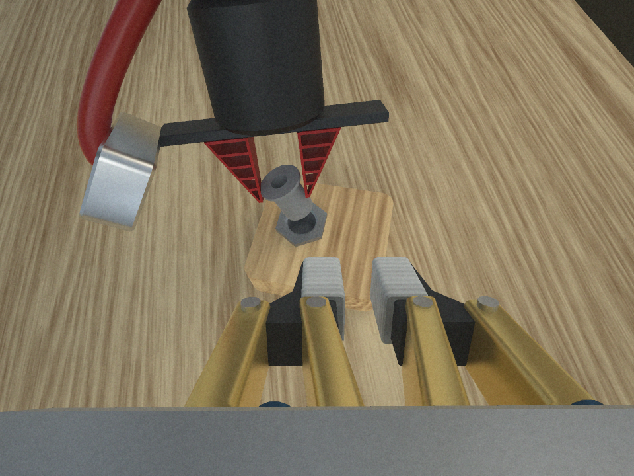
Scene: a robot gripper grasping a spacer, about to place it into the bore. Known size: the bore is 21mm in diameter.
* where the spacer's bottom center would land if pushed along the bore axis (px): (301, 223)
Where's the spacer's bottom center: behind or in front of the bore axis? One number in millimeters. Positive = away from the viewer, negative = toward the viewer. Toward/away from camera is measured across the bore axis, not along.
-2
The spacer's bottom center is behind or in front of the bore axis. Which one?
in front
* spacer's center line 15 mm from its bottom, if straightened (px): (296, 195)
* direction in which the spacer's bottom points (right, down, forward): [0.40, 0.53, 0.75]
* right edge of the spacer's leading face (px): (312, 202)
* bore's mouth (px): (301, 220)
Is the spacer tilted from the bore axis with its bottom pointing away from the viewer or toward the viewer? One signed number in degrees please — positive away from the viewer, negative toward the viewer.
-10
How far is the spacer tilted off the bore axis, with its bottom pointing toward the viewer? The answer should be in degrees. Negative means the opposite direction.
10
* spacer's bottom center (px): (298, 208)
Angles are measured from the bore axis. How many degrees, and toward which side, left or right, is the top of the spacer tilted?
19 degrees, left
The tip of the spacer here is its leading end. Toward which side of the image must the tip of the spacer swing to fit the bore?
Left
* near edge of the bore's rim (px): (303, 232)
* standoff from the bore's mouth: 21 mm
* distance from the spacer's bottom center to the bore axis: 2 mm
